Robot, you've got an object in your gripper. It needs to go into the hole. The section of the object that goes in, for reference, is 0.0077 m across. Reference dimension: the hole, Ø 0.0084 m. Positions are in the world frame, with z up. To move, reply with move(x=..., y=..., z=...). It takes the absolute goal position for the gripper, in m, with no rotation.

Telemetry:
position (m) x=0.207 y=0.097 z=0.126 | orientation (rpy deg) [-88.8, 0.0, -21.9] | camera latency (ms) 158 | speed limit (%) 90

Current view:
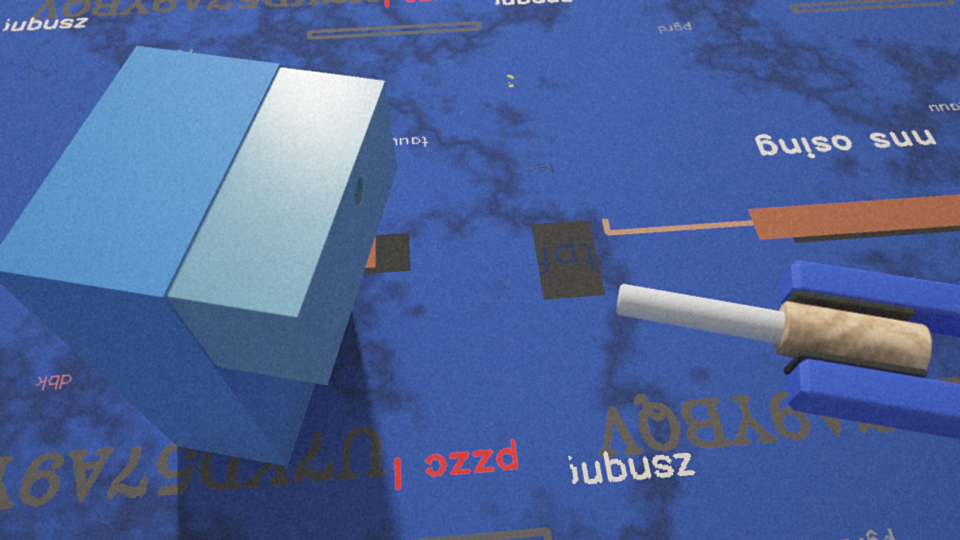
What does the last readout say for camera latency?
158 ms
